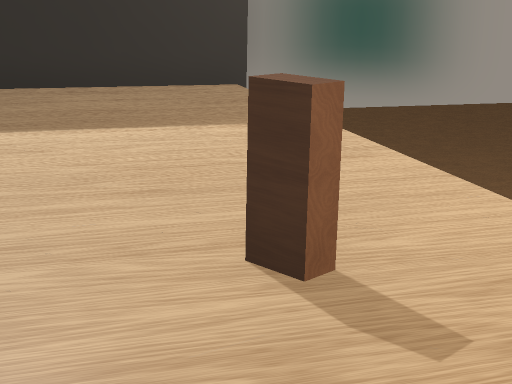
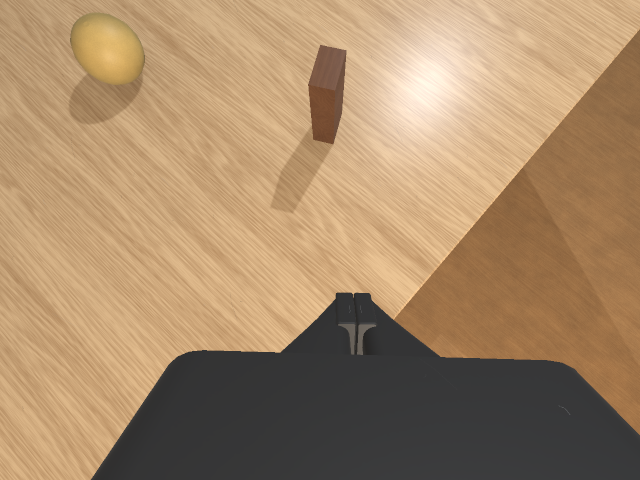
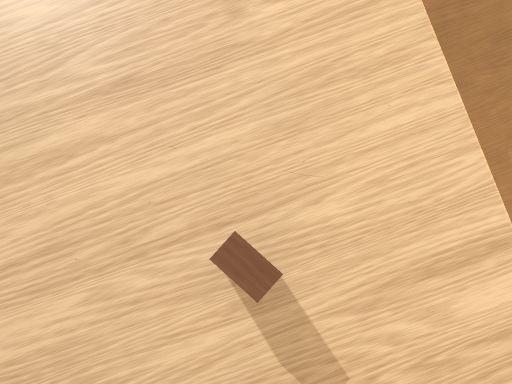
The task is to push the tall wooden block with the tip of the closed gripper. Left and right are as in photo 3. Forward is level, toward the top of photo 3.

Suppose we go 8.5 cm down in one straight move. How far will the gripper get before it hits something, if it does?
All the way
